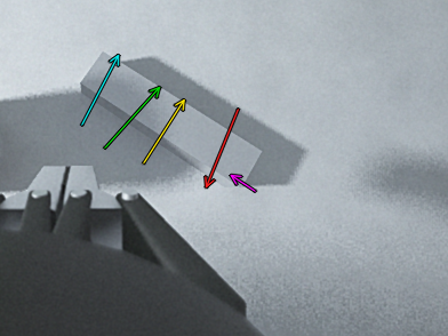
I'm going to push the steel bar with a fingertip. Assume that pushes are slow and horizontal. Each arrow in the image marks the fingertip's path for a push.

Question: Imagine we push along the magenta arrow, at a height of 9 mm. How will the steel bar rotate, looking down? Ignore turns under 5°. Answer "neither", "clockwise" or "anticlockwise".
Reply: neither
